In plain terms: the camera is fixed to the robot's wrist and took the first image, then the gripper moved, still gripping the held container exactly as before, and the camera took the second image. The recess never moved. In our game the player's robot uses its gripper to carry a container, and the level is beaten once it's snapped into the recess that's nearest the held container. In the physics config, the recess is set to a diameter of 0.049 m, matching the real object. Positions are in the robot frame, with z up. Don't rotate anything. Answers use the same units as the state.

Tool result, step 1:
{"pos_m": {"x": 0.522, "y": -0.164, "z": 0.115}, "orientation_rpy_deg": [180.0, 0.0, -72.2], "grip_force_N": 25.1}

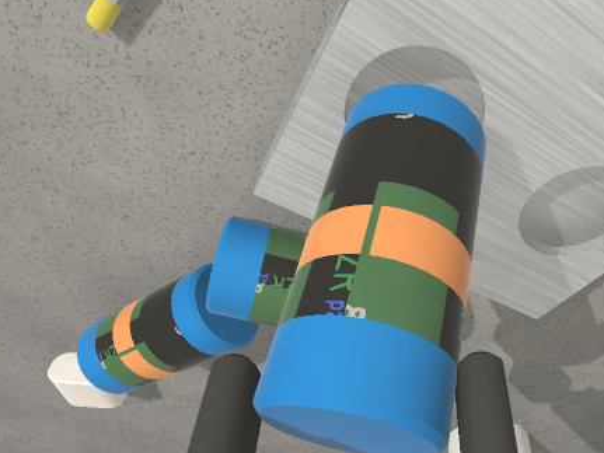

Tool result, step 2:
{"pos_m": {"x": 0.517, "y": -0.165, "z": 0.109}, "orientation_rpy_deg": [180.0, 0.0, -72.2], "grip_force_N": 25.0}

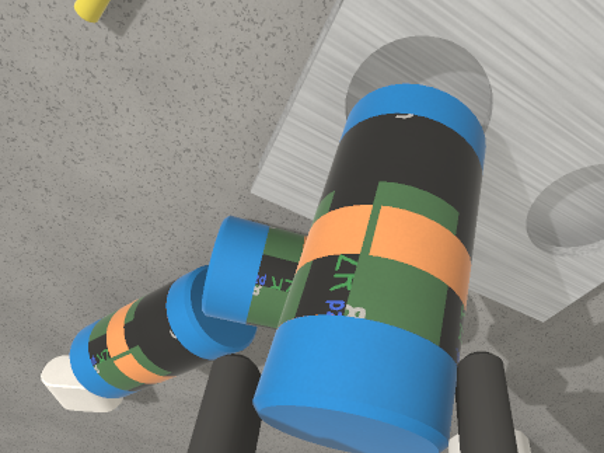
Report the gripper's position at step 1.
{"x": 0.522, "y": -0.164, "z": 0.115}
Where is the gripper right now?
{"x": 0.517, "y": -0.165, "z": 0.109}
